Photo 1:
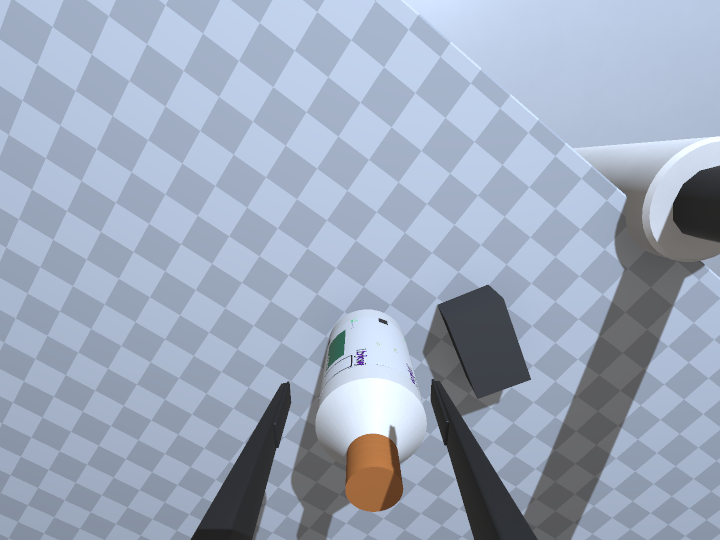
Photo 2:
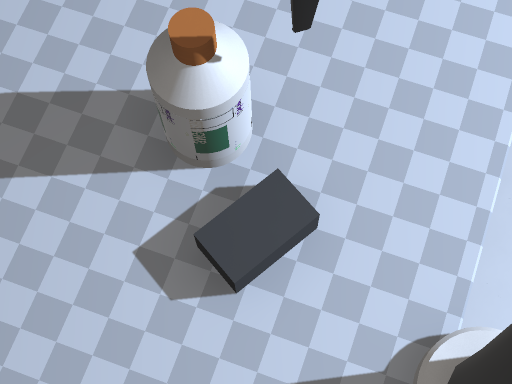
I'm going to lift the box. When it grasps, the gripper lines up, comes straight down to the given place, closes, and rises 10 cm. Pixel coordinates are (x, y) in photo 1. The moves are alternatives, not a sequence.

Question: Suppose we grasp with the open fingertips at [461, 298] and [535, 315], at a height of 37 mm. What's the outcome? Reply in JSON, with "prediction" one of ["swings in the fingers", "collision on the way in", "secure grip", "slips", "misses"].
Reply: {"prediction": "misses"}

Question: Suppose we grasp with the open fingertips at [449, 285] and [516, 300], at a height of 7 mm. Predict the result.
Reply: It slips out as the fingers close.

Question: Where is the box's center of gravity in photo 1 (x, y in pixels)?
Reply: [482, 341]

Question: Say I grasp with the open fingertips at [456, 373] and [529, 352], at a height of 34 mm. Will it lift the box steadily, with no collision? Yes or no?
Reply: No

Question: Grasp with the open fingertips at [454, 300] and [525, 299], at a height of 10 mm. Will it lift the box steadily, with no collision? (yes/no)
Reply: no

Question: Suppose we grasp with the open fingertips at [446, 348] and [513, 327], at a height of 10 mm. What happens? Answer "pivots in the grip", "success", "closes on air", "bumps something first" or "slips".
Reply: success

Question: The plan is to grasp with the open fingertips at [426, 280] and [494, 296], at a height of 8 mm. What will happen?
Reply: A finger hits the box on the way in.

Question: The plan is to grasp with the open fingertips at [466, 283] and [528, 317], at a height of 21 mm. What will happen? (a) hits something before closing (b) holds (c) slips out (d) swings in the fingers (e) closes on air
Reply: c

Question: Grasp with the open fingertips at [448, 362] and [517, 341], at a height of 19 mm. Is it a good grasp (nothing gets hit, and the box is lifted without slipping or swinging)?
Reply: Yes

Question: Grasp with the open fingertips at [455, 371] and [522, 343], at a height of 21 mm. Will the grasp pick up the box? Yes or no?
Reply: Yes

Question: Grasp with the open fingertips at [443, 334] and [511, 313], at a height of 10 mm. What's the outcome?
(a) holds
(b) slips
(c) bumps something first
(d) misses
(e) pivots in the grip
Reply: a

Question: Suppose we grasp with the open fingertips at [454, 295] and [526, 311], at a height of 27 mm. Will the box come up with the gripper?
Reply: No.

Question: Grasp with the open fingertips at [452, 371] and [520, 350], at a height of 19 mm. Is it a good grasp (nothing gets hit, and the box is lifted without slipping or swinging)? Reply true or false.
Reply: true

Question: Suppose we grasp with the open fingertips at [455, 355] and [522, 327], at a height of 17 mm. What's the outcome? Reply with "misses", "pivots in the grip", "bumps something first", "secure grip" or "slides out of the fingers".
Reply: secure grip
